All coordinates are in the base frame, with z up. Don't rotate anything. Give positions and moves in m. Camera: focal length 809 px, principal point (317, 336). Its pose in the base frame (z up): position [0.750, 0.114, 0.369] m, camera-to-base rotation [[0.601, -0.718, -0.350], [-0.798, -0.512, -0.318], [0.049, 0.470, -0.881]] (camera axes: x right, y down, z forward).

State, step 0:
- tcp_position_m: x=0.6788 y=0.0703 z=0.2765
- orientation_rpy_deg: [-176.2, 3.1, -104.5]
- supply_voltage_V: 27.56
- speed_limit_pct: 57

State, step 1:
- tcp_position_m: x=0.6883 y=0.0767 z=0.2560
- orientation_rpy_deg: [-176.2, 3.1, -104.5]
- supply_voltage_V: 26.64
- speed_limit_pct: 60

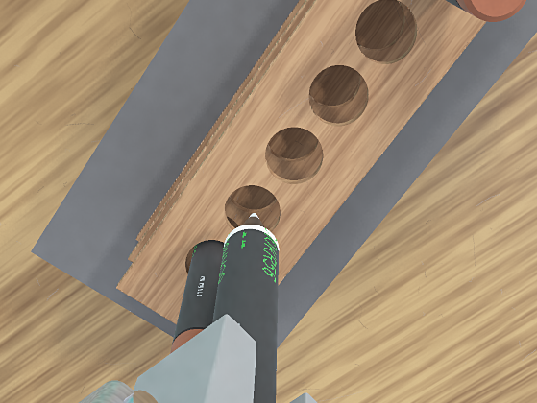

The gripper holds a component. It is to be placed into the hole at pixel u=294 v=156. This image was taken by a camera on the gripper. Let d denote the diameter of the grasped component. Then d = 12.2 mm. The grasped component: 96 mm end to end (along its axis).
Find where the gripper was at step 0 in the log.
x=0.6788 y=0.0703 z=0.2765
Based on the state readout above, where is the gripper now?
x=0.6883 y=0.0767 z=0.2560
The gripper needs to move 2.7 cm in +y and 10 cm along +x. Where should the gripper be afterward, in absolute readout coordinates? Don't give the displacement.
x=0.7883 y=0.1037 z=0.2560
